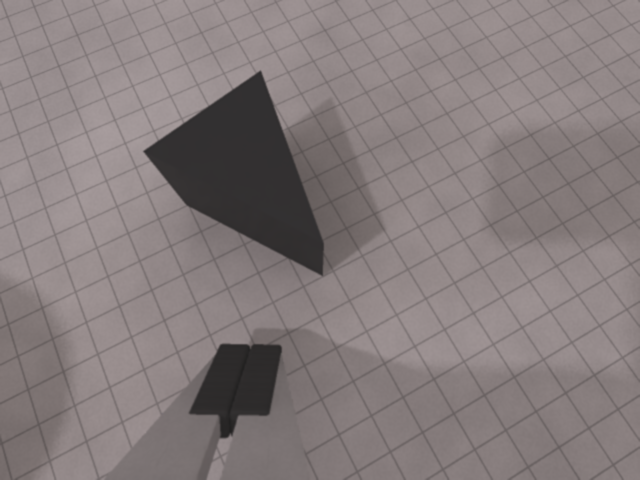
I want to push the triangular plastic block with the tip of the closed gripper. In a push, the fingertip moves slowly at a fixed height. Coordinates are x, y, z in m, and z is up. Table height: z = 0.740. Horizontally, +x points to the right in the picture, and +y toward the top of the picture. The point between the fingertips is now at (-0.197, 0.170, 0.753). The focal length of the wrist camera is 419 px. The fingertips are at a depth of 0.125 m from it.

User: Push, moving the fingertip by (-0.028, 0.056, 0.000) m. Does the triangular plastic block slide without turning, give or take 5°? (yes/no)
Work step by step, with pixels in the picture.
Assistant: The push goes from (251, 354) to (177, 183).
In the picture, it goes mostly up.
The center of mass is at (252, 181). Projected to the push's height, it's at (255, 190).
The push's line passes left of the center of mass.
Pushing up, left of the center of mass, turns it clockwise.
Answer: no

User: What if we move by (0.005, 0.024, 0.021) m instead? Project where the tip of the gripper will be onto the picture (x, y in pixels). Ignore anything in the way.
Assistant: (263, 258)

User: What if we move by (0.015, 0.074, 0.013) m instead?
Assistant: (301, 116)
